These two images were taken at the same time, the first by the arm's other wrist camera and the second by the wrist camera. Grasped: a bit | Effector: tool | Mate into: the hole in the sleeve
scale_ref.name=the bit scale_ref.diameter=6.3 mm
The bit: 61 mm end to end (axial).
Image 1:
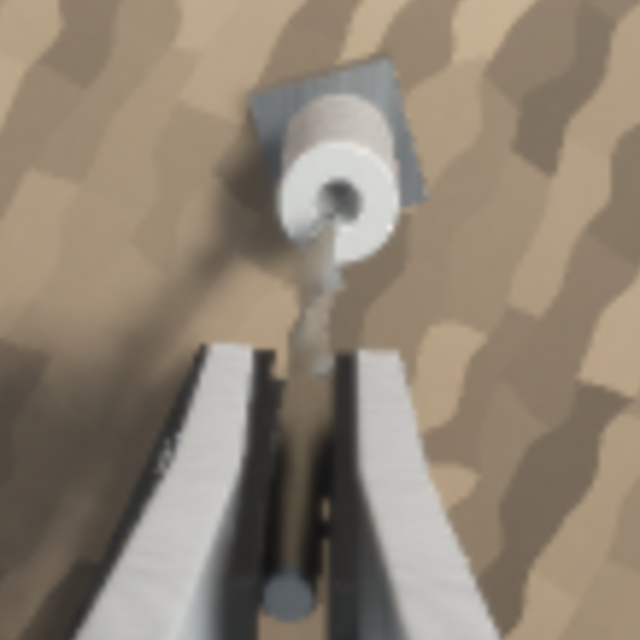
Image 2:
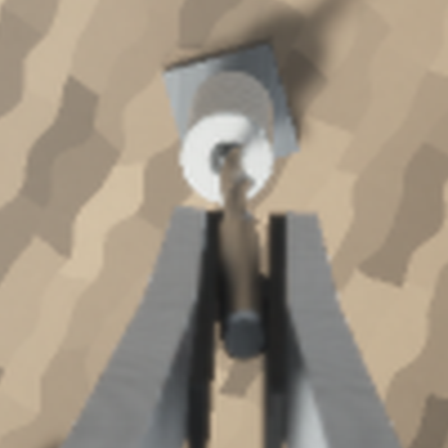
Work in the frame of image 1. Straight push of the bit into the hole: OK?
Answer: No. Tilt the bit's rear end 3° right and 7° toward the camera, pivoting on its leading end. Shift the bit 1.7 mm right and 2.0 mm toward the camera. Then guide it straight in.
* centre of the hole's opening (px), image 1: (338, 204)
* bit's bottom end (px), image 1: (326, 224)
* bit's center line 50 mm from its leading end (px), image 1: (297, 508)
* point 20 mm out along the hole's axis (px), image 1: (338, 277)
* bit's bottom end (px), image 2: (236, 154)
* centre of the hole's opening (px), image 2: (227, 159)
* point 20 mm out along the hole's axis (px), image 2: (222, 221)
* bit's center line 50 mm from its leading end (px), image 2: (242, 294)
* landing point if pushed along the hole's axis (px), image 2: (236, 148)
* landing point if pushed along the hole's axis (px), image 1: (326, 218)
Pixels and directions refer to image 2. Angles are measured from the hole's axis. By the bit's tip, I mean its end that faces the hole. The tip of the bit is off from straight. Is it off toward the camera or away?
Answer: away
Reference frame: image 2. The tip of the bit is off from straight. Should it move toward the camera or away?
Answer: toward
